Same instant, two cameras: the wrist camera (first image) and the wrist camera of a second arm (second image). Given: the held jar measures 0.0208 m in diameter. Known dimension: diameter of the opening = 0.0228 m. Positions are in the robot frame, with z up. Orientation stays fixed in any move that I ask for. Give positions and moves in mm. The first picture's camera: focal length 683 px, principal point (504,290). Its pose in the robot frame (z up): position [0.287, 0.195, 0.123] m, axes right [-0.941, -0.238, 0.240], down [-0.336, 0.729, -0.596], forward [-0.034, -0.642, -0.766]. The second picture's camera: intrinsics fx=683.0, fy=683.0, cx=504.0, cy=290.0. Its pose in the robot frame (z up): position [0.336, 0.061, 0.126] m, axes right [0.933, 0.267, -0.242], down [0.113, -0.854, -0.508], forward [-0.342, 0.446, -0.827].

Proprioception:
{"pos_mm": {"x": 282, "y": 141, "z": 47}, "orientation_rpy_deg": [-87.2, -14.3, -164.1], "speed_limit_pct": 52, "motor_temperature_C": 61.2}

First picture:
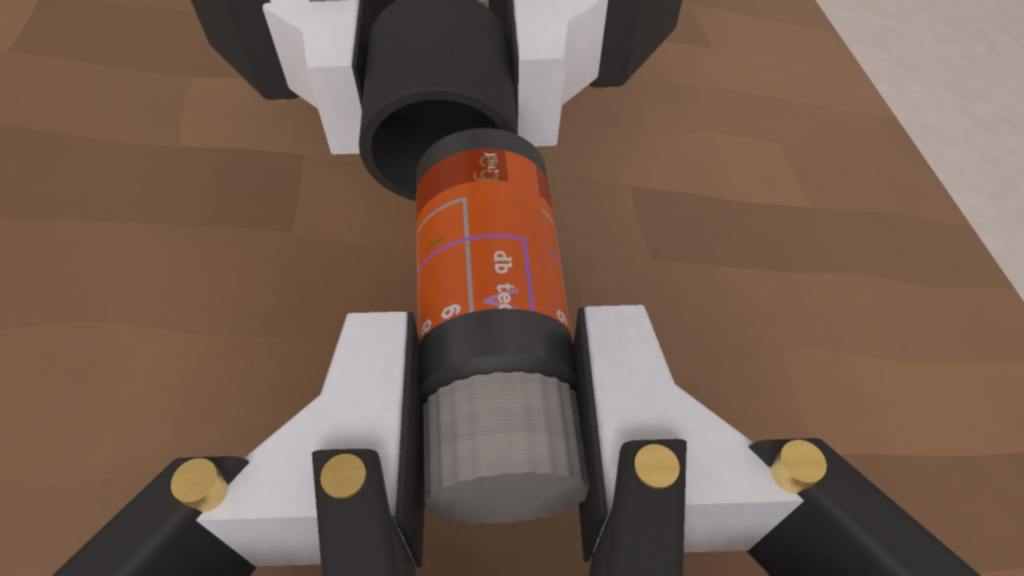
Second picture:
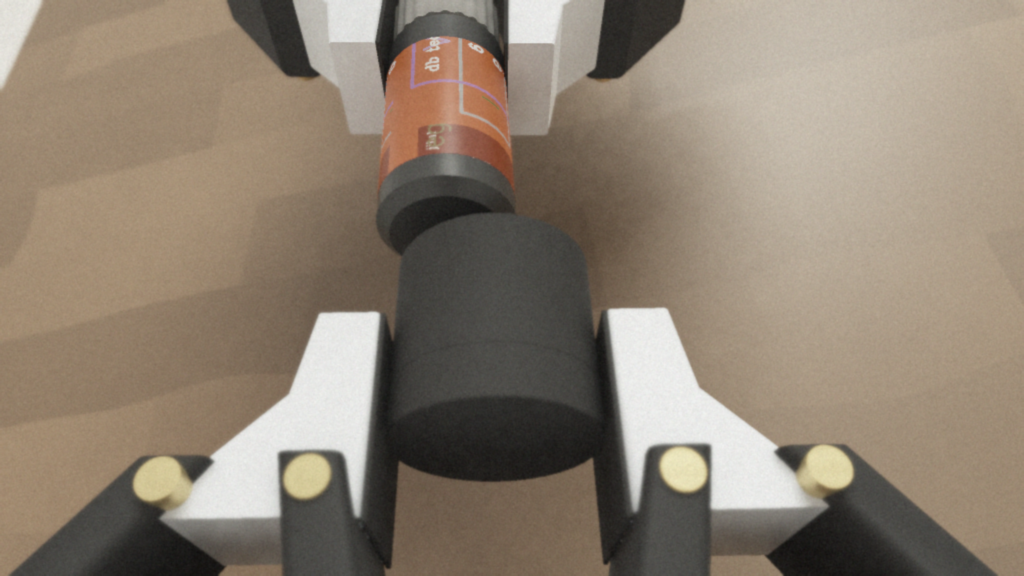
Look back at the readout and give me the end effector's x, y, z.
{"x": 282, "y": 141, "z": 47}
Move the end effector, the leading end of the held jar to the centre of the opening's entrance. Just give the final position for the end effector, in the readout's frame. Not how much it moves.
{"x": 290, "y": 137, "z": 44}
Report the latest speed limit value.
52%
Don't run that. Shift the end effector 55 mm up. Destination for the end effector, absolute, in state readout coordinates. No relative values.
{"x": 282, "y": 141, "z": 102}
